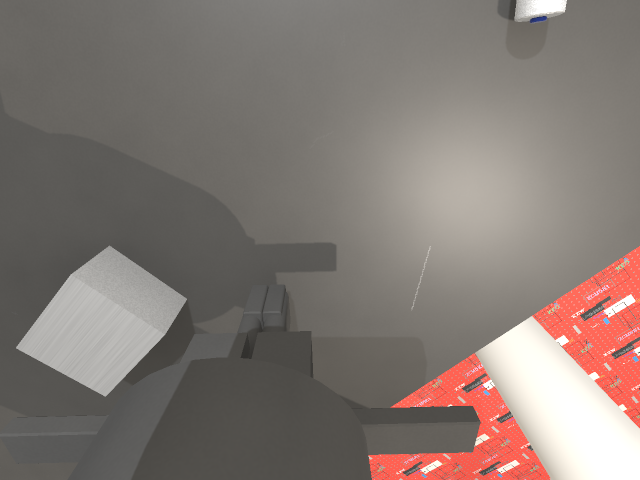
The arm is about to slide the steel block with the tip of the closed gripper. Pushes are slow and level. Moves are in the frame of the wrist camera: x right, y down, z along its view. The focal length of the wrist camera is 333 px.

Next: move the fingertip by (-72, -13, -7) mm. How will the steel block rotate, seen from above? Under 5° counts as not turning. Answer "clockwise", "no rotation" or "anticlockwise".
anticlockwise
